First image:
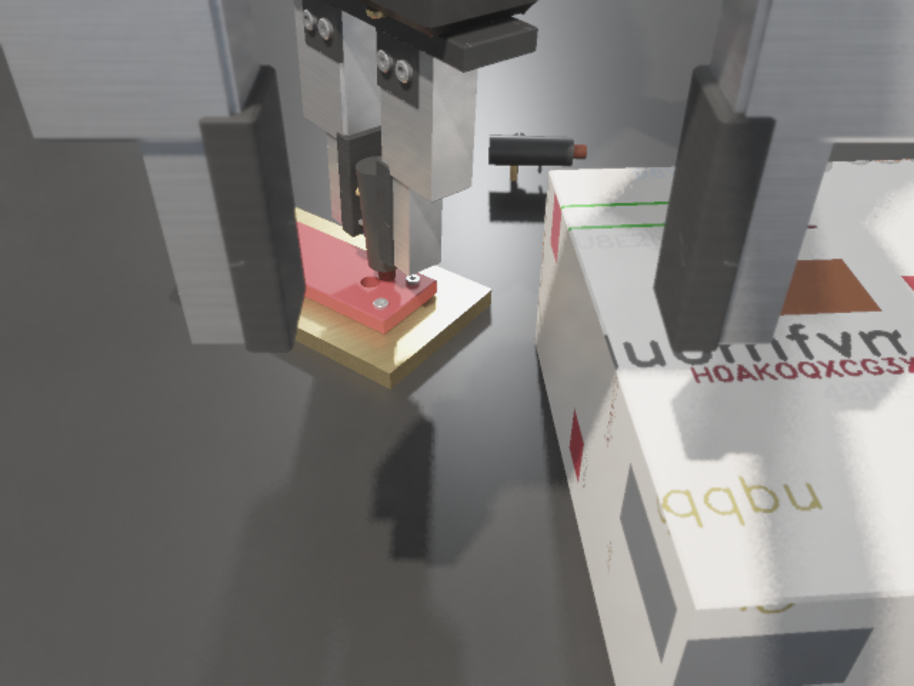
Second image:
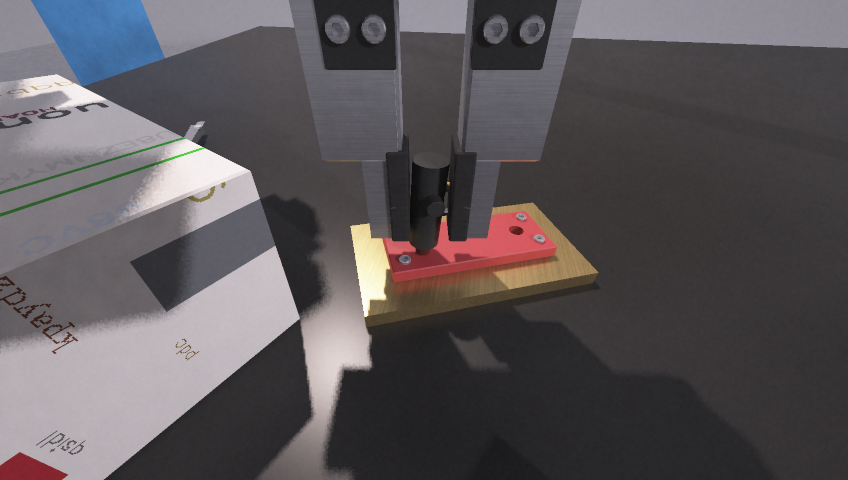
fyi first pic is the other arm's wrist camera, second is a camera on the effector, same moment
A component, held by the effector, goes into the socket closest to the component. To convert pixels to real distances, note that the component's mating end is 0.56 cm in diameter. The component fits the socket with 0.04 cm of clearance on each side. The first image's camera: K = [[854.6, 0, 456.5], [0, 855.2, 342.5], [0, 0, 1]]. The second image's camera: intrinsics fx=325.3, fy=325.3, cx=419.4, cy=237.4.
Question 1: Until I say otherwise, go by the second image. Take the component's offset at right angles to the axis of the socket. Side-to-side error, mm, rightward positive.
-1 mm

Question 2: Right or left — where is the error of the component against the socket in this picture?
Left

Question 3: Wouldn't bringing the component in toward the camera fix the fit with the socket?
No

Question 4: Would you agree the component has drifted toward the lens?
Yes

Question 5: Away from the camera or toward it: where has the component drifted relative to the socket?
Toward it

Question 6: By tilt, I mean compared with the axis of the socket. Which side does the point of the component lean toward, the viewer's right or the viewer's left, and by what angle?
The viewer's left, 2.1°
